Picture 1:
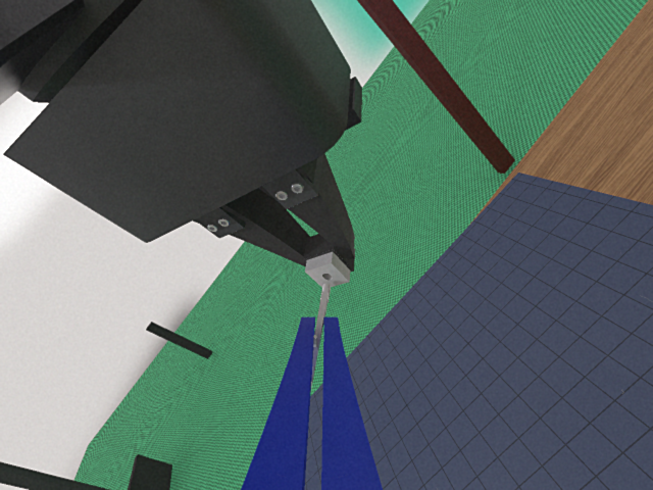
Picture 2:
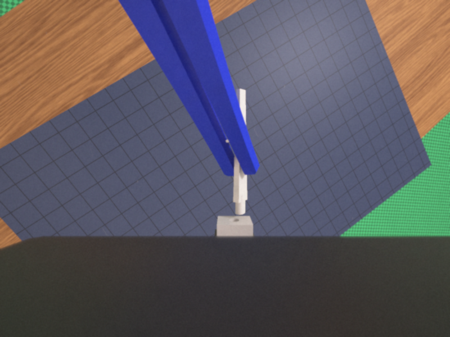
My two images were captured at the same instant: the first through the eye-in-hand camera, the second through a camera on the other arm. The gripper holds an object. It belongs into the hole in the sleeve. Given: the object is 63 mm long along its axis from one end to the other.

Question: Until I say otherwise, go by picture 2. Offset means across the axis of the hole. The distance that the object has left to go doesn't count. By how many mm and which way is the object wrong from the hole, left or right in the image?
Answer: 3.0 mm right

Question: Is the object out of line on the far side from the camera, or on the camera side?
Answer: On the far side from the camera, 5.1 mm.

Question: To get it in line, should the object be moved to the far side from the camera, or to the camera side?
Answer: To the camera side, 5.1 mm.

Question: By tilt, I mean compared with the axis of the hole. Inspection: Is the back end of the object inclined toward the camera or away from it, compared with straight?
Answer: The back end is inclined 4° toward the camera.

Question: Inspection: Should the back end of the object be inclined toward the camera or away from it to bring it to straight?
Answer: The back end should be inclined 4° away from the camera.
